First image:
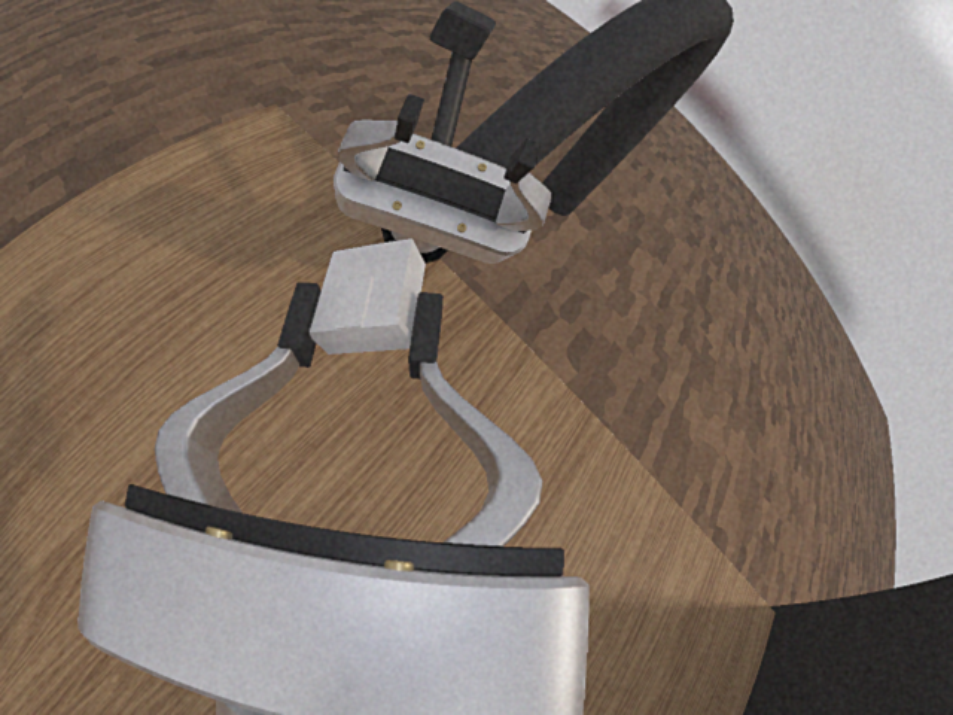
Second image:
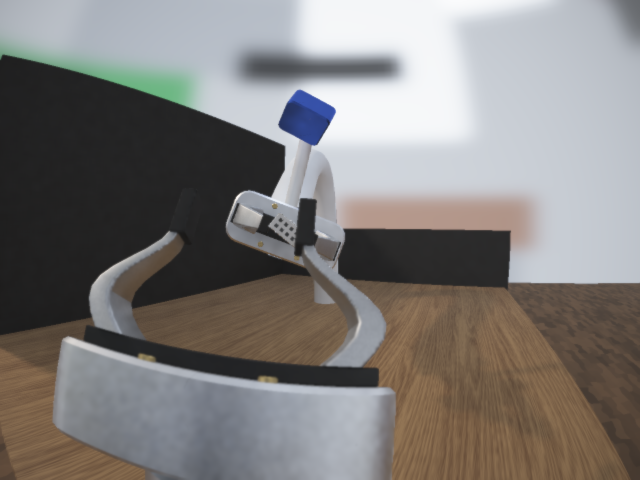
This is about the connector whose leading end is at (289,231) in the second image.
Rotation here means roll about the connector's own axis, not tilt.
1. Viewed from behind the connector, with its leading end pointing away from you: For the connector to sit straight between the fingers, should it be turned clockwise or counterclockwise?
Clockwise
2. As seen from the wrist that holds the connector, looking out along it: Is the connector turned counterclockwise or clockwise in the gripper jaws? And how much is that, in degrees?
Counterclockwise, 19°
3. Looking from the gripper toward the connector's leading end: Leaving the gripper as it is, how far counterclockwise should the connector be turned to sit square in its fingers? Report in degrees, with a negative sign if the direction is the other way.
-19
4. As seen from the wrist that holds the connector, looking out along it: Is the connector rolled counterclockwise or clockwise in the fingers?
Counterclockwise
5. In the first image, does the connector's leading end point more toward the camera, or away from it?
Away
